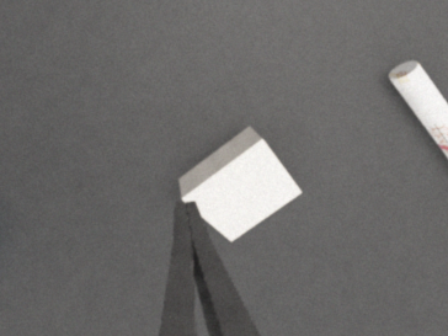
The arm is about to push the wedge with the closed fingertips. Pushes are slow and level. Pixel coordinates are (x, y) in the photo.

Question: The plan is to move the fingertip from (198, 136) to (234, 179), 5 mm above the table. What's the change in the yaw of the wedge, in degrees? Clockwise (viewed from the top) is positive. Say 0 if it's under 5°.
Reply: 0
